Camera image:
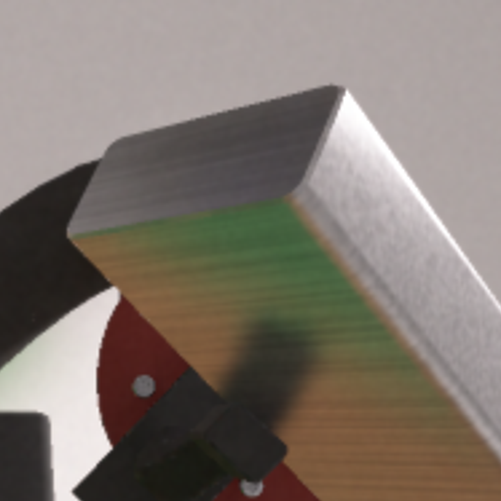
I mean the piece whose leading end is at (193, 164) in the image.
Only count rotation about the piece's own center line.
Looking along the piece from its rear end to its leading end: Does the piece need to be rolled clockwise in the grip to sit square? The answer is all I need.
no
